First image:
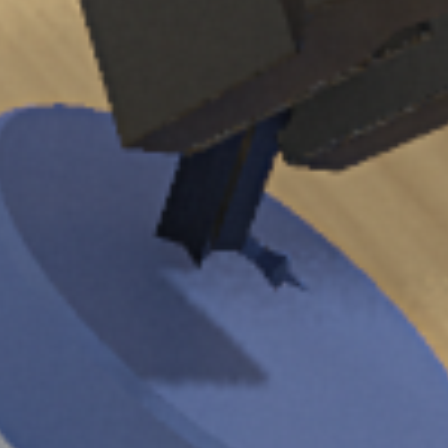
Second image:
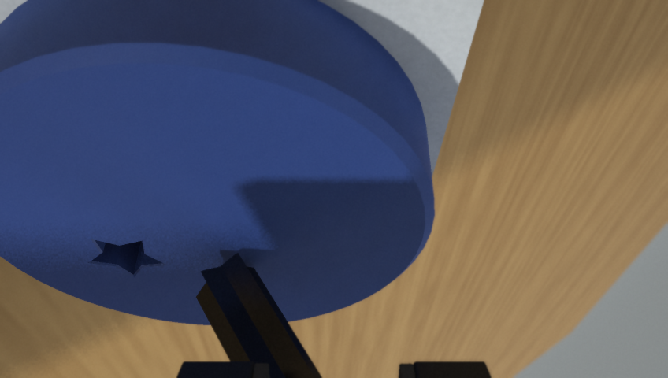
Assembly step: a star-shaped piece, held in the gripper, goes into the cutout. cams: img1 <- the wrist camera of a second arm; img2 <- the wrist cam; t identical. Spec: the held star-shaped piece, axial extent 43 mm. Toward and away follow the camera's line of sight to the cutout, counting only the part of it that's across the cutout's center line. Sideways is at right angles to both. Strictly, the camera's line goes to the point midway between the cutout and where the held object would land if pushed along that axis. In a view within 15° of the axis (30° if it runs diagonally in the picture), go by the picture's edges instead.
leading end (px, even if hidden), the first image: (197,234)
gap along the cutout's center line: 2 mm

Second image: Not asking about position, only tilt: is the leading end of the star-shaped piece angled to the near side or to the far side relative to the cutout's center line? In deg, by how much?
13° to the far side

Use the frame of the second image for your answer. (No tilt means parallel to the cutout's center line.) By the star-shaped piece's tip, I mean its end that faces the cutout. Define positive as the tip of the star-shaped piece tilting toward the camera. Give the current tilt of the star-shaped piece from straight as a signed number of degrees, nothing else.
-13
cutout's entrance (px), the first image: (268,261)

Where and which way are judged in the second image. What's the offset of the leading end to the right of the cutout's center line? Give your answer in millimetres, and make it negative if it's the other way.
14

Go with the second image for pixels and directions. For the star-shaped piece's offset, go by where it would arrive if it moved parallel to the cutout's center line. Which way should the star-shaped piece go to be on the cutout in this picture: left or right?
left
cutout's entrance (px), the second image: (124,257)
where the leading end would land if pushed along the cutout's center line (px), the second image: (224,261)
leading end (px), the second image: (222,274)
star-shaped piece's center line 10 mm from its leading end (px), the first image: (218,174)
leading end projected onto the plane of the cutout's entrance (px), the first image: (185,249)

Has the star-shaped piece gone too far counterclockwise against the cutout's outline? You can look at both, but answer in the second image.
Yes

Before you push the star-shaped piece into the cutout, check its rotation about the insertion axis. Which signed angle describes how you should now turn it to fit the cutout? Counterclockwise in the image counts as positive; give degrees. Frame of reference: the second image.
-3°
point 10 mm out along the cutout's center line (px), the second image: (109,321)
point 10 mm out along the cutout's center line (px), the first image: (324,193)
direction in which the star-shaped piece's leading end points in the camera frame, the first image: [-0.10, 0.66, 0.74]

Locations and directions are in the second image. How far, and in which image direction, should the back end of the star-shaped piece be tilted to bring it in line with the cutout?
30° to the left

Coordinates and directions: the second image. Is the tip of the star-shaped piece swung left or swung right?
It's swung left.
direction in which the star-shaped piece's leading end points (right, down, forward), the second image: [-0.52, -0.66, 0.54]
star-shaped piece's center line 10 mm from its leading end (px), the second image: (253,328)

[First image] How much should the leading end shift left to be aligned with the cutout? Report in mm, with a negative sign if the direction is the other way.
-8

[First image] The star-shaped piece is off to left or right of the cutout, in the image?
Left
